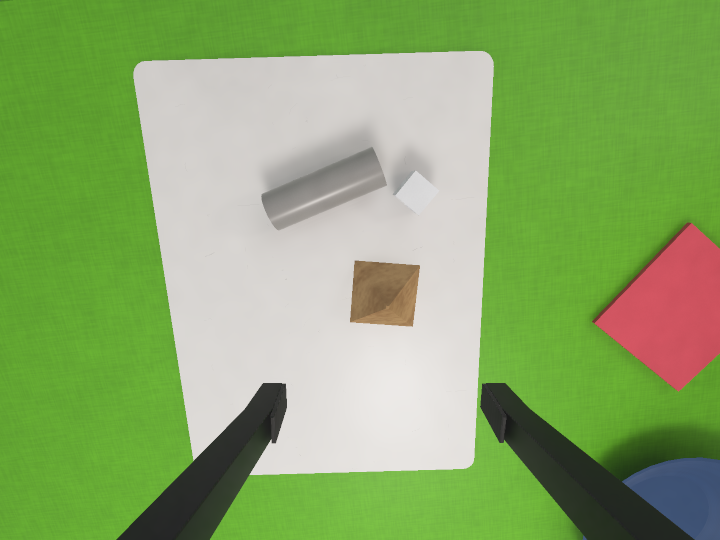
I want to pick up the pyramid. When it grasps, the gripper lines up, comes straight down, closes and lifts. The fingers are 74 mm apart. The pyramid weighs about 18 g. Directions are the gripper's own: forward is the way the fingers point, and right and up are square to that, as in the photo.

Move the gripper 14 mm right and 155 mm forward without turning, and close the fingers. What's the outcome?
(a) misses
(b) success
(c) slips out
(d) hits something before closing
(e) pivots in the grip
c

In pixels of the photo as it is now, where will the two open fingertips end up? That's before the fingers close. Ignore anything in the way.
(341, 284) and (435, 284)

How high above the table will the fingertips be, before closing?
3 mm

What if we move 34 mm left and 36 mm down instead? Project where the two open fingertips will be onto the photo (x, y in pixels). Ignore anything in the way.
(206, 475) and (390, 474)

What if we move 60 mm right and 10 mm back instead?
(449, 410) and (657, 410)

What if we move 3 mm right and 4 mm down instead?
(295, 405) and (487, 404)

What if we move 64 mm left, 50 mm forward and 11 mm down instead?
(181, 360) and (324, 360)
